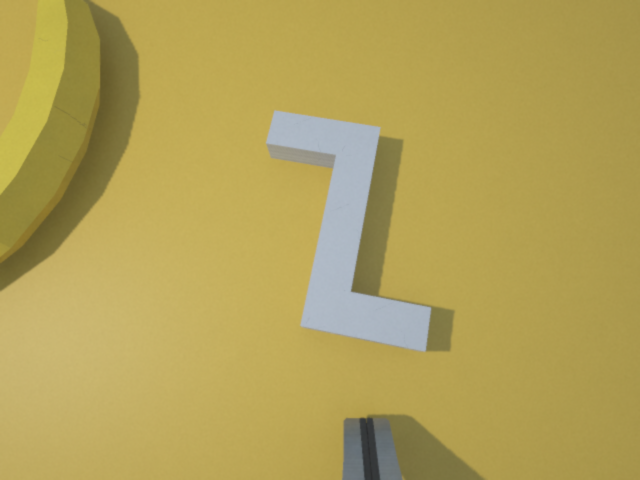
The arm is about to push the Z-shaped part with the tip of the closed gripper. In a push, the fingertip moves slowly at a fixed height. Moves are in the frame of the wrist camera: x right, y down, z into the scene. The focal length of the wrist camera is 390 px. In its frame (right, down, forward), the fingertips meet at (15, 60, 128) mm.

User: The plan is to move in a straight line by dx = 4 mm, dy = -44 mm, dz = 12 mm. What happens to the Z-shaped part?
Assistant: It slides, and turns counterclockwise by about 10° (seen from above).

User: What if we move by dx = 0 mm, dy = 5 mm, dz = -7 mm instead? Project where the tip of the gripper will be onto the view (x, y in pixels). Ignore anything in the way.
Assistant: (368, 446)

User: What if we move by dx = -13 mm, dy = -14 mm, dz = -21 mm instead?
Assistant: (328, 406)

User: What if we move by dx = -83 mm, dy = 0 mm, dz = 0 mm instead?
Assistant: (113, 421)
